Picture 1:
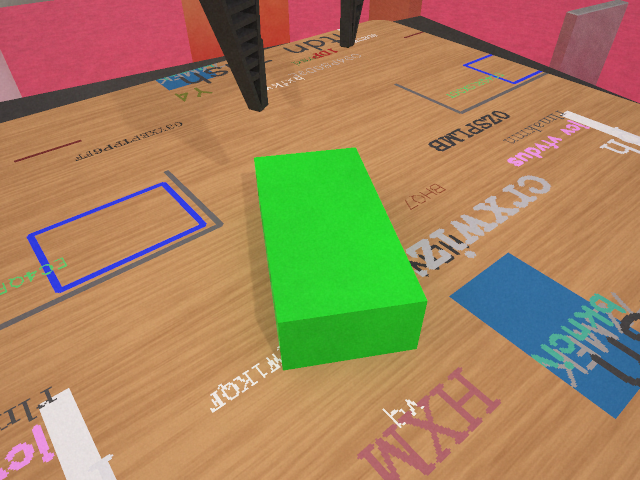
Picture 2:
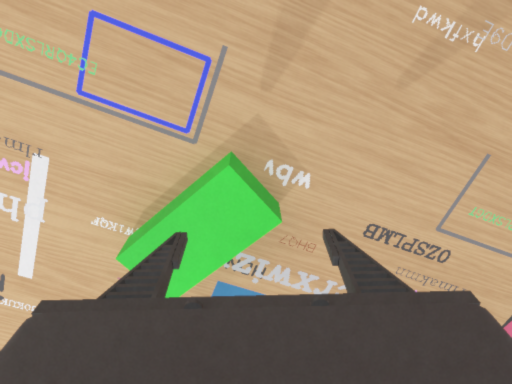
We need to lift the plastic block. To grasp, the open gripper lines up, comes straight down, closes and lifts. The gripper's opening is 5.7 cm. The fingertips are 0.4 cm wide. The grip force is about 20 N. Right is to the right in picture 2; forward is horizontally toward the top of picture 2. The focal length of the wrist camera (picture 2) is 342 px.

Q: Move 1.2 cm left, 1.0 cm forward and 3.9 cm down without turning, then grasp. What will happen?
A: It slips out as the fingers close.

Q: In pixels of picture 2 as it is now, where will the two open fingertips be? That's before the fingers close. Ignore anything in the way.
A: (175, 179) and (285, 177)

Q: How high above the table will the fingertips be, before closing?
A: 1.8 cm
